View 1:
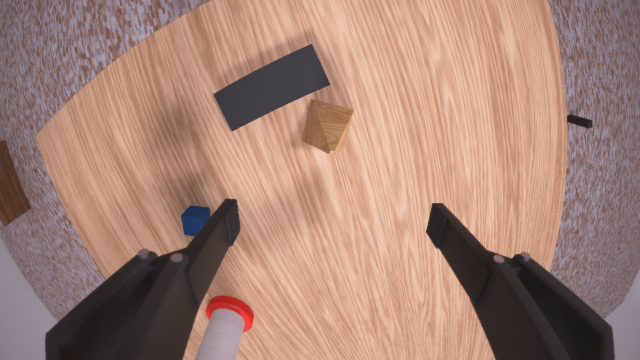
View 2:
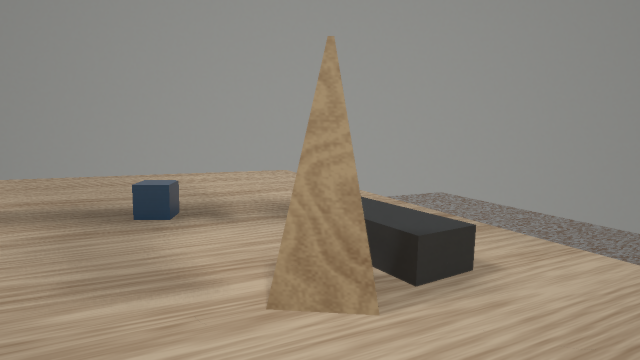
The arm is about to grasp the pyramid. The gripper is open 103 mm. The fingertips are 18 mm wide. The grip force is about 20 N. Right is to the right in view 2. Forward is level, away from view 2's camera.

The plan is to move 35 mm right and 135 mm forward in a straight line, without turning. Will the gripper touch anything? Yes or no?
No
